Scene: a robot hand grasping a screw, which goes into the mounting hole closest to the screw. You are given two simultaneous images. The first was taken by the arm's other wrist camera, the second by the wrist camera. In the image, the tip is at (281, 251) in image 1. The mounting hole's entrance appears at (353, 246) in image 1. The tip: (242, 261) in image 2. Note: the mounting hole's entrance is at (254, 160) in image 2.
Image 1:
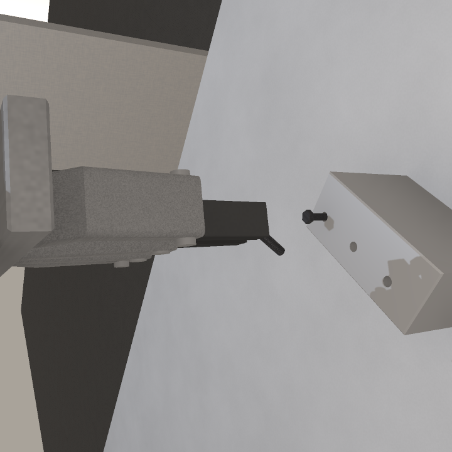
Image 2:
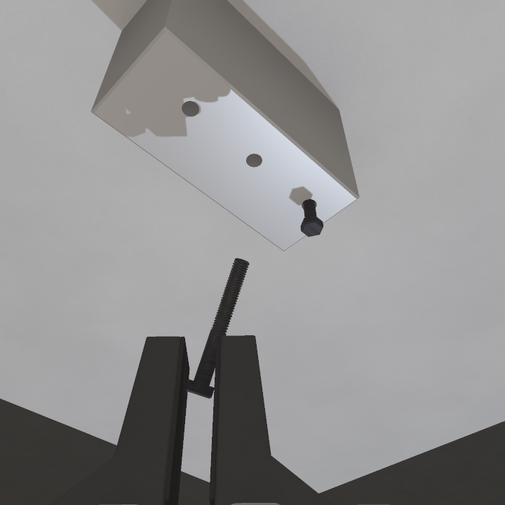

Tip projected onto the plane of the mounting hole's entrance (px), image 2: (242, 157)
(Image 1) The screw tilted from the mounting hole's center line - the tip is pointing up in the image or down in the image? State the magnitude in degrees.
Down, 30°
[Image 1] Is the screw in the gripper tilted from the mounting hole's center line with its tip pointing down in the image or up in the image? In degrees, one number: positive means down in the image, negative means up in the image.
30
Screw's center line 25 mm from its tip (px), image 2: (198, 393)
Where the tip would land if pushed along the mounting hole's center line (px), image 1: (358, 248)
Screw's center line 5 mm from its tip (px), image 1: (272, 244)
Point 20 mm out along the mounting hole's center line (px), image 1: (308, 248)
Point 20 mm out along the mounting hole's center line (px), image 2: (255, 217)
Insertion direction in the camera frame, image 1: [0.87, -0.01, 0.49]
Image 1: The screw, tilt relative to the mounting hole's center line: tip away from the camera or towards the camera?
Away
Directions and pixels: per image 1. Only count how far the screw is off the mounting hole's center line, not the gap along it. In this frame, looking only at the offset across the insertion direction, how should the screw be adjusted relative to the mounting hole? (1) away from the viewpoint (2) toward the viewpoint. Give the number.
1
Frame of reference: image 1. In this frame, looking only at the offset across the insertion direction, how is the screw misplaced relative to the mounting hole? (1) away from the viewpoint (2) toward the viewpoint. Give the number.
2
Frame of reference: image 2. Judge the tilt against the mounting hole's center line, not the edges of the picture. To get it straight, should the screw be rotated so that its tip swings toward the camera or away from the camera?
Away from the camera
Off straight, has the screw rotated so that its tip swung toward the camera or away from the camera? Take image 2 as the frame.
Toward the camera
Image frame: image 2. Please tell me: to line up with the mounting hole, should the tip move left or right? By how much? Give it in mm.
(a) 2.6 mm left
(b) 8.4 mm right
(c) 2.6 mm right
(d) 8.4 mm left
c
